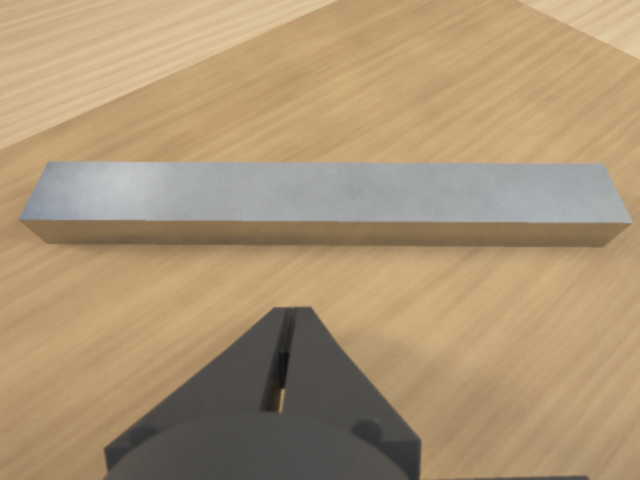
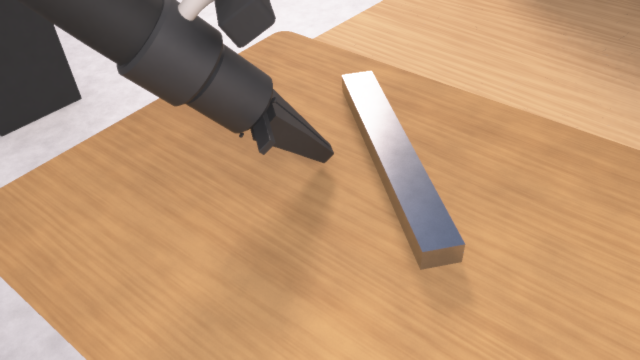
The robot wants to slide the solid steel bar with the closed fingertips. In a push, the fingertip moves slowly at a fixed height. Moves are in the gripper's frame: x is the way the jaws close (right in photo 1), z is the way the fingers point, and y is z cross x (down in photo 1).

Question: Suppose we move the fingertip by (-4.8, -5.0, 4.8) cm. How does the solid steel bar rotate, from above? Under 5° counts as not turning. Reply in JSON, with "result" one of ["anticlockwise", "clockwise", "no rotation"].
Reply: {"result": "clockwise"}
